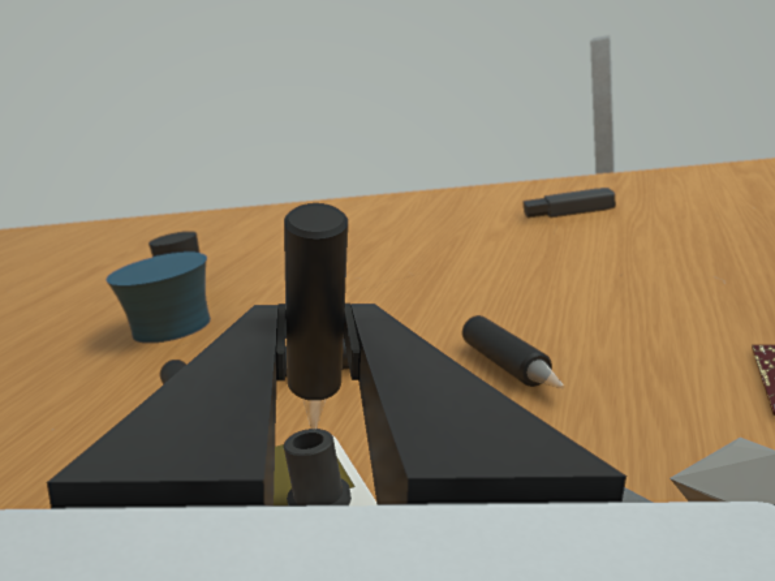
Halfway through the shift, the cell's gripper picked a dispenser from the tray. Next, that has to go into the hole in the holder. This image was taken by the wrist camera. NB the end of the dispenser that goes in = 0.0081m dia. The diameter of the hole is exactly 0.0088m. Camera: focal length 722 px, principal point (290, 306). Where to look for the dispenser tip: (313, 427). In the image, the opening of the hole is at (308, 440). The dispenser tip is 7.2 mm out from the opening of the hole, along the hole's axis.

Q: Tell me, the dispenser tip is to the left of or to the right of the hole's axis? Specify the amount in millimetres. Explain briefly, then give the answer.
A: Tip at (313, 427), hole at (308, 440)
Gap along the axis ≈ 7.2 mm
Pushed straight in, it lands at (318, 451)
Its miss has a component of 8.0 px to the right
Scale that way ≈ 3.72 px/mm
Offset = 8.0 / 3.72 = 2.2 mm
Answer: right, 2.2 mm

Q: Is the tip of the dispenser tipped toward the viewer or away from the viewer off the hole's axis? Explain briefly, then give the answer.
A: If it were straight, the dispenser would be seen about 62° from end-on
It's seen about 42° from end-on
Its back end leans 62 - 42 = 20° toward the viewer, so its tip points away from the viewer
Answer: away

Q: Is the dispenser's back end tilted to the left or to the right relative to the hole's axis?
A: right

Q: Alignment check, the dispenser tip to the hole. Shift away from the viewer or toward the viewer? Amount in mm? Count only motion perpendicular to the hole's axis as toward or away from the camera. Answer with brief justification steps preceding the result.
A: Tip at (313, 427), hole at (308, 440)
Gap along the axis ≈ 7.2 mm
Pushed straight in, it lands at (318, 451)
Its miss has a component of 12.8 px toward the viewer
Scale that way ≈ 1.88 px/mm
Offset = 12.8 / 1.88 = 6.8 mm
Answer: away, 6.8 mm
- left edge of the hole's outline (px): (292, 443)
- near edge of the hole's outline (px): (309, 448)
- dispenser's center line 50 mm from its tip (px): (315, 272)
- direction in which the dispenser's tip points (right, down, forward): [0.01, 0.78, 0.62]
